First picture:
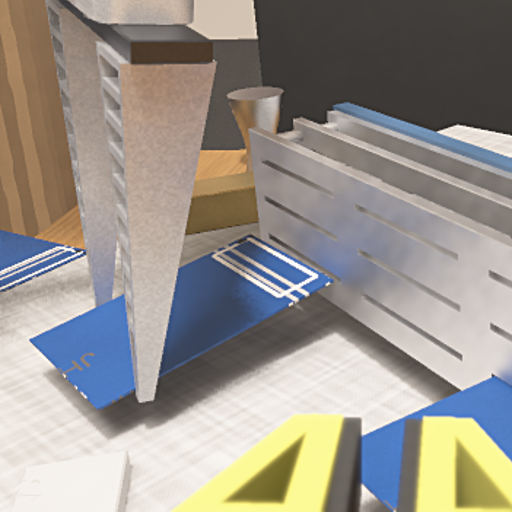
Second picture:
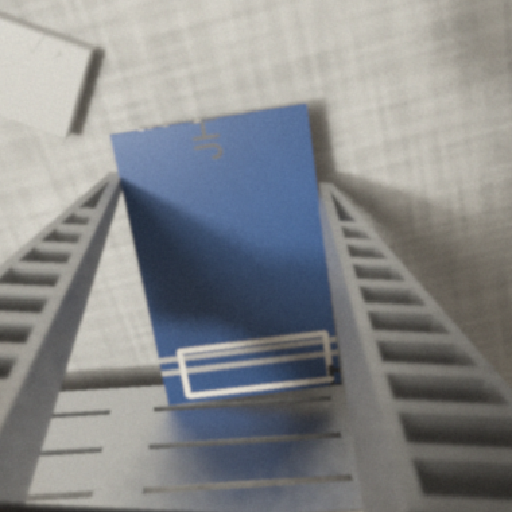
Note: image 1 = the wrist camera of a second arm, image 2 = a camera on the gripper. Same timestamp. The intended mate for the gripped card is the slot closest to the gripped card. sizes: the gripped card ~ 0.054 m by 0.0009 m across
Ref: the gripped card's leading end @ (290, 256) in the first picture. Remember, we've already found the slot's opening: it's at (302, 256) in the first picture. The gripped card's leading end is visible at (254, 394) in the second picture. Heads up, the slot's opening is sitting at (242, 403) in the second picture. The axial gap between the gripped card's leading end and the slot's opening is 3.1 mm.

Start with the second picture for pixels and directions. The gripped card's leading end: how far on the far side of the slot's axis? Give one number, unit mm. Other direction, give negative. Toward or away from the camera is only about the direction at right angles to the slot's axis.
0
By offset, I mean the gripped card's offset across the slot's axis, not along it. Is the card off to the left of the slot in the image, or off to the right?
It's off to the right.
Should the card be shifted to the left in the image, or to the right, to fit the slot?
It should be shifted to the left.
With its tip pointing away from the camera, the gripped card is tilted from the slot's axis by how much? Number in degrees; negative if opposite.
-8
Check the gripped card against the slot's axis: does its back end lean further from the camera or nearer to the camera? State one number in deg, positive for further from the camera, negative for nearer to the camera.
+8
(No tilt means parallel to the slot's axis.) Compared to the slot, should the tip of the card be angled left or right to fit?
Left.
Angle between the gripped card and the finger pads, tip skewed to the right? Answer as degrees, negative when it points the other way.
+12
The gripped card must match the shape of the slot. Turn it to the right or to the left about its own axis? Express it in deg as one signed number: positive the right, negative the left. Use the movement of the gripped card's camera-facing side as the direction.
+3
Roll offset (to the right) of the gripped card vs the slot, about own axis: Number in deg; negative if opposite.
-3
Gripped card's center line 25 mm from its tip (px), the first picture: (231, 286)
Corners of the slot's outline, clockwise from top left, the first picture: (268, 233), (340, 278), (340, 284), (269, 238)
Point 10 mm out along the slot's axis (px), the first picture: (277, 264)
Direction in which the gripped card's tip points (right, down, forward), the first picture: [0.71, -0.36, 0.60]
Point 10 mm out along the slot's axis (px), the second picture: (240, 377)
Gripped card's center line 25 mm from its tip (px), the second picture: (241, 322)
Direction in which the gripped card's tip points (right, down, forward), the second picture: [0.16, 0.95, 0.28]
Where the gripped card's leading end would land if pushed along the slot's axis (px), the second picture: (254, 402)
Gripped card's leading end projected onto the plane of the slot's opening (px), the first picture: (297, 254)
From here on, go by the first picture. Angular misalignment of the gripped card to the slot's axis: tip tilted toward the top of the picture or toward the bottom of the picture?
Up
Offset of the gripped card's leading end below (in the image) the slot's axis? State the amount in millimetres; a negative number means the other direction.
-2
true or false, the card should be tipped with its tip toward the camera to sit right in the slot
true
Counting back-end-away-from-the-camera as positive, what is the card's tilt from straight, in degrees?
-2 degrees
